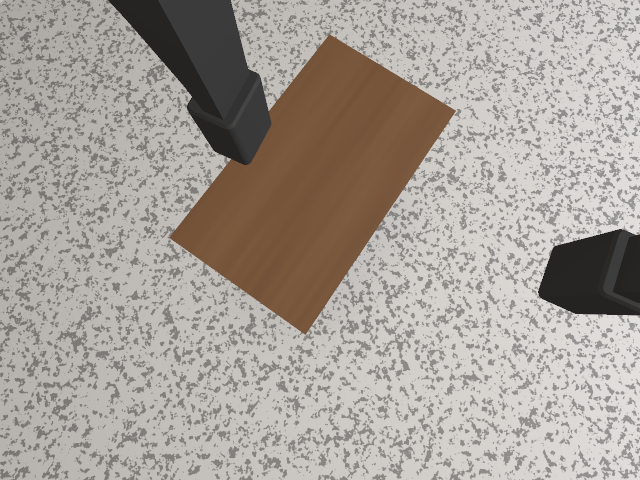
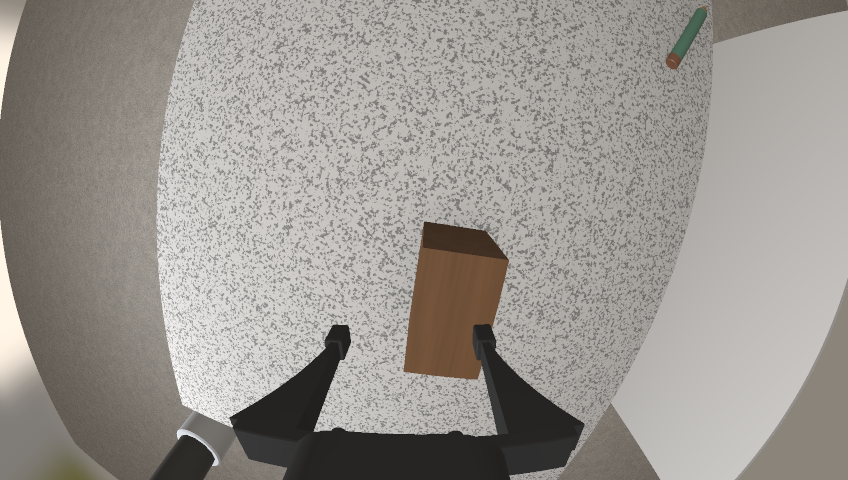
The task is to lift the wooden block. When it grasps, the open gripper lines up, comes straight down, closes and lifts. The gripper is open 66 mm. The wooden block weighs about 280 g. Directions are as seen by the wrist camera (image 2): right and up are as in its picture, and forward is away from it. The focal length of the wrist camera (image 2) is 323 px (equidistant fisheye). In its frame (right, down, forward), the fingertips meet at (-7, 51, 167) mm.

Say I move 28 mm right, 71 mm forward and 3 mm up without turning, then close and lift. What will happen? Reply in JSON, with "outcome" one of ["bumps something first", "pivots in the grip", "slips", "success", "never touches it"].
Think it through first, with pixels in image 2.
Open fingertips: (407, 304) and (495, 302)
Their height above the table: 62 mm
Way in: clear.
The fingers overlap it by 26 mm from their tips.
Width at the pads: 58 mm
Once gripped, the pads press on it about 10° from head-on.
Weight: about 280 g
Center of mass: (449, 295), 1 mm horizontally from the middle of where it's gripped
The pads can hold that.
Answer: {"outcome": "success"}
